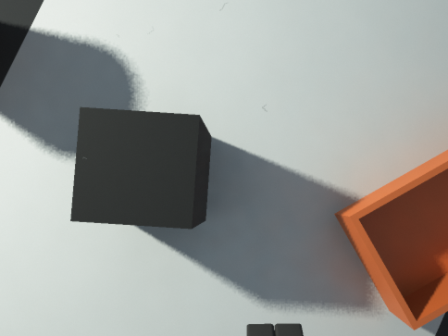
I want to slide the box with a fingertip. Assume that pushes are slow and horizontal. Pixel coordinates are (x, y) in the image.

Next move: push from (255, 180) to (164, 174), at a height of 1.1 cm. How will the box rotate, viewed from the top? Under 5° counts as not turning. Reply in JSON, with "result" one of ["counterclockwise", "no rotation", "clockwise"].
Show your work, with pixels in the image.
In the image, it goes mostly left.
The center of mass is at (152, 172). Projected to the push's height, it's at (161, 174).
The push's line passes through the center of mass.
Pushing left, through the center of mass, slides it with almost no turn.
Answer: {"result": "no rotation"}
